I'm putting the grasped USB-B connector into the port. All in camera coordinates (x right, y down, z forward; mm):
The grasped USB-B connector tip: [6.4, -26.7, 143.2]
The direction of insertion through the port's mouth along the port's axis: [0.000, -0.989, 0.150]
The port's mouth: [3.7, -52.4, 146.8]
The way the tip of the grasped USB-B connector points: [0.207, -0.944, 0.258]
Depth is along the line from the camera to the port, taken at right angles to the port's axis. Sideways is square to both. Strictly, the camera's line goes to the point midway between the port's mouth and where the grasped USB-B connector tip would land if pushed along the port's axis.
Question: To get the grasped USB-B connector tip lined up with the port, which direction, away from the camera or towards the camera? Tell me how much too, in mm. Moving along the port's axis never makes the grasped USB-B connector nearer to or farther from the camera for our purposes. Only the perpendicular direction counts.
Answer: 0 mm

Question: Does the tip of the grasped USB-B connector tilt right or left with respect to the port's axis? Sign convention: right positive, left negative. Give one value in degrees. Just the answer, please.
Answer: 12

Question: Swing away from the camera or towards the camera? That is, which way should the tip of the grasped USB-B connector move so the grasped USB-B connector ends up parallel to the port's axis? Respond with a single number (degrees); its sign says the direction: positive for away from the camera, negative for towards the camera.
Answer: -7

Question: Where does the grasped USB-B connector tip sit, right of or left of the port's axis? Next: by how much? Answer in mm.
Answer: right, 3 mm
